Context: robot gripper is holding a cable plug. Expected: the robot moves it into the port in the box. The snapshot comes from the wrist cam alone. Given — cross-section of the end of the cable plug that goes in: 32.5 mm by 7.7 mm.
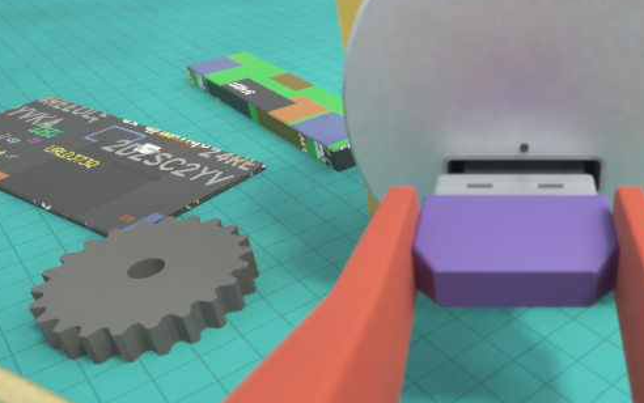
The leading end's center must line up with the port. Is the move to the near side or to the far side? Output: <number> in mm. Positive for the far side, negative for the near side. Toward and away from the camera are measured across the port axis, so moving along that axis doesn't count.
-1
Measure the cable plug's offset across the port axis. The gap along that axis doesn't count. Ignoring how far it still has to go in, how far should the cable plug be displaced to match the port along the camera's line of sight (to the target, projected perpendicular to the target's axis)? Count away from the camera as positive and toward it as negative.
-1 mm
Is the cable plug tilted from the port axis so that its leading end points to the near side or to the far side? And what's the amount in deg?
0 deg
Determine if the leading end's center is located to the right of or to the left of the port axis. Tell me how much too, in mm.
Left, 2 mm
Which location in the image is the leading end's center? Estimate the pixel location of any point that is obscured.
(515, 190)
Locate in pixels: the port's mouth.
(523, 176)
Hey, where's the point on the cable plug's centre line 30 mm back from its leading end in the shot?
(515, 277)
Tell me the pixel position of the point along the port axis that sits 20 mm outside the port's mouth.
(525, 227)
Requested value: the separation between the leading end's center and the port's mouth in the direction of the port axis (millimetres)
4 mm
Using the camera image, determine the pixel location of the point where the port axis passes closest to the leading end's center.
(524, 186)
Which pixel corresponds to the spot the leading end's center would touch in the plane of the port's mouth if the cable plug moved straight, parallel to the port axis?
(515, 180)
